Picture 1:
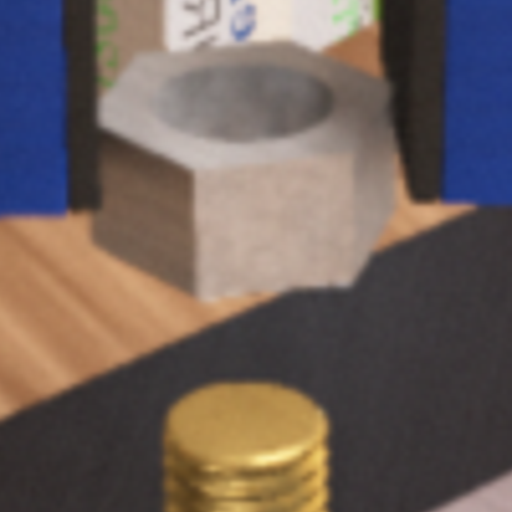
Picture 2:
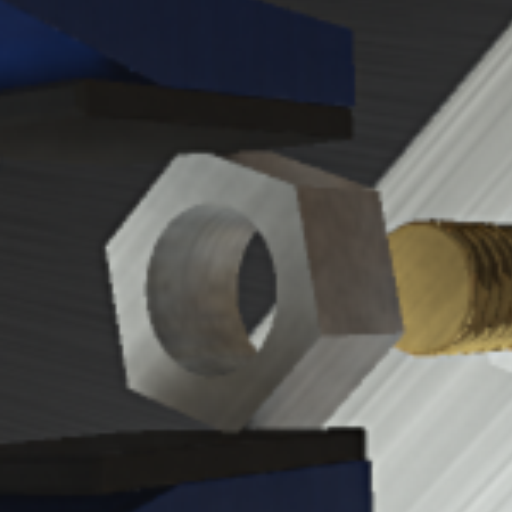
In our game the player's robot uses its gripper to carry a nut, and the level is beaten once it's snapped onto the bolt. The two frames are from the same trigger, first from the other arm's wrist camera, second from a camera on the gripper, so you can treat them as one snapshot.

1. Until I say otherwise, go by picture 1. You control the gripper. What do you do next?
It's lined up and straight, so slide it straight on.
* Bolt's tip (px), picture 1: [244, 419]
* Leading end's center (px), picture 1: [244, 231]
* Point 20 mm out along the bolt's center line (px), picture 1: [244, 173]
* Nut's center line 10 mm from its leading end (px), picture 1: [243, 104]
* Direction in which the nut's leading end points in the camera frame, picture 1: [0.03, 0.89, 0.45]
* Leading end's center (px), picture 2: [299, 289]
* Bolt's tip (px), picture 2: [417, 288]
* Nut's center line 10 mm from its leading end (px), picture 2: [211, 289]
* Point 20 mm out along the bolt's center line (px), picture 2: [260, 289]
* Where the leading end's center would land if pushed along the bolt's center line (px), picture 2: [416, 288]
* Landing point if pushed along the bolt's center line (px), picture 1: [245, 419]
